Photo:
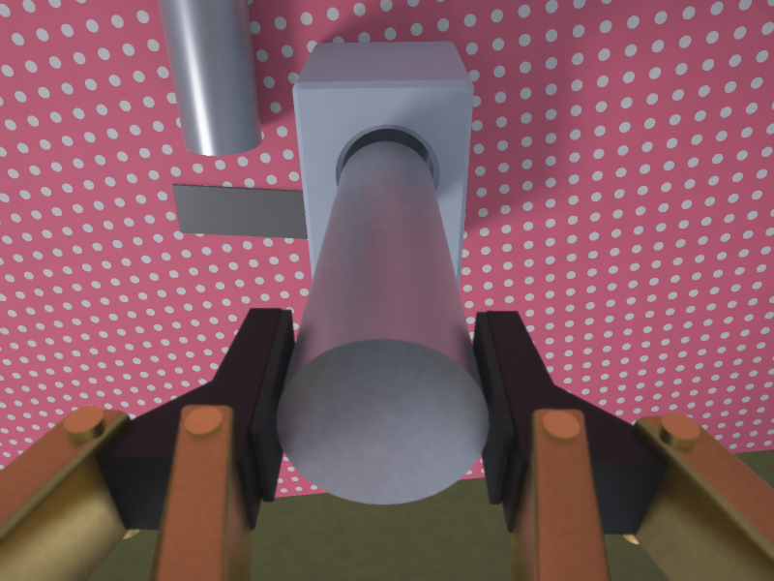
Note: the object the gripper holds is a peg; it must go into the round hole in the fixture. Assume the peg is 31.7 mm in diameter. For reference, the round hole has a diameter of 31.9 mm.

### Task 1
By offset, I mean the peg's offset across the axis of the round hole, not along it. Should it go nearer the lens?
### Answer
Yes

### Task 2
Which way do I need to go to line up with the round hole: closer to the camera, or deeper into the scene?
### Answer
Closer to the camera.

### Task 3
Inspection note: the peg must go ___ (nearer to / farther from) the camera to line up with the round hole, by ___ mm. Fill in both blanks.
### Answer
Nearer to, 1.8 mm

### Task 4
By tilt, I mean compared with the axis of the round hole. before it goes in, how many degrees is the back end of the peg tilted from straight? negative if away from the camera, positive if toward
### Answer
+7°

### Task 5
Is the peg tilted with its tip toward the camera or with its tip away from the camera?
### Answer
It's tilted 7° with its tip away from the camera.
